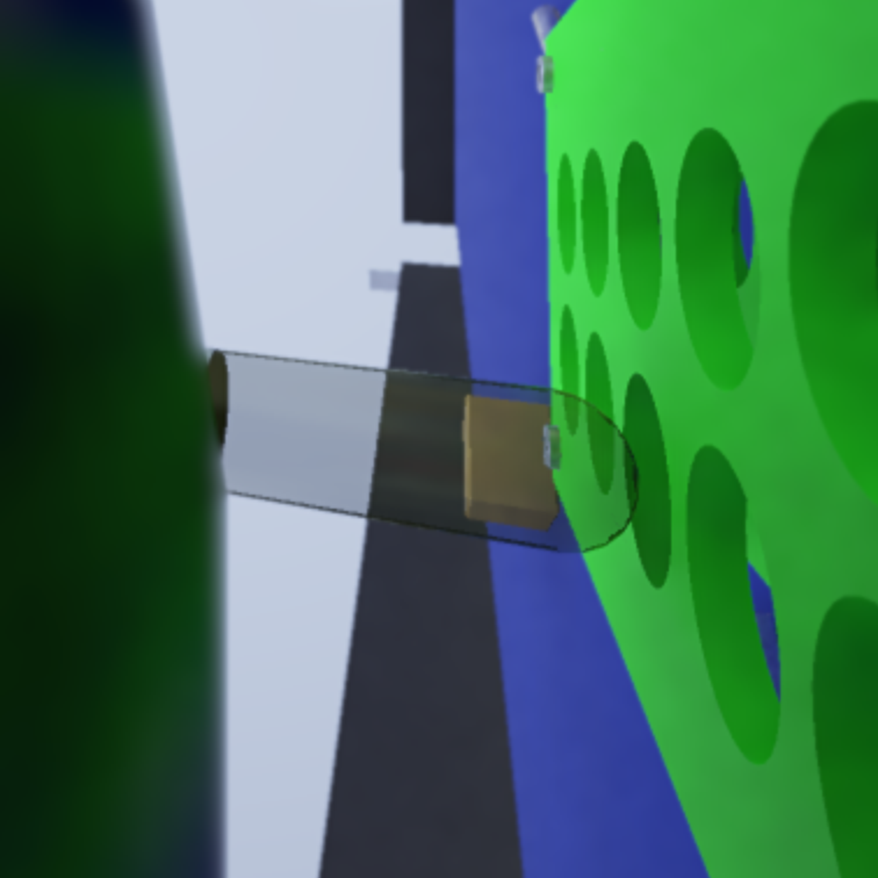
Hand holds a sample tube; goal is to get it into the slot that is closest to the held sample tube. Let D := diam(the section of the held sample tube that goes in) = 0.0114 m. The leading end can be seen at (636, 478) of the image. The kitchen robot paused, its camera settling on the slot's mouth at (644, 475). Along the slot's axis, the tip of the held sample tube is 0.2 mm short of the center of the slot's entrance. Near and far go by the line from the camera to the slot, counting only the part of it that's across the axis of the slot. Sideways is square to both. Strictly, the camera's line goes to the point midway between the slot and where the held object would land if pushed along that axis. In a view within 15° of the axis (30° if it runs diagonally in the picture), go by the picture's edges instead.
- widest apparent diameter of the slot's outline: 217 px
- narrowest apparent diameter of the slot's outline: 43 px
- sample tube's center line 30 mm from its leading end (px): (243, 422)
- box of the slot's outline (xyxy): [623, 373, 671, 589]
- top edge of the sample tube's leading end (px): (635, 462)
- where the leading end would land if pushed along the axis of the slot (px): (638, 479)
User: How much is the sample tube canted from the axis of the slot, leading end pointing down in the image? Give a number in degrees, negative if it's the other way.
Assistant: 0
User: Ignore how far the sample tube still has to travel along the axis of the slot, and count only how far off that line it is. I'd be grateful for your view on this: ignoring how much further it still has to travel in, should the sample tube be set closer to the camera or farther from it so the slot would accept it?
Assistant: closer
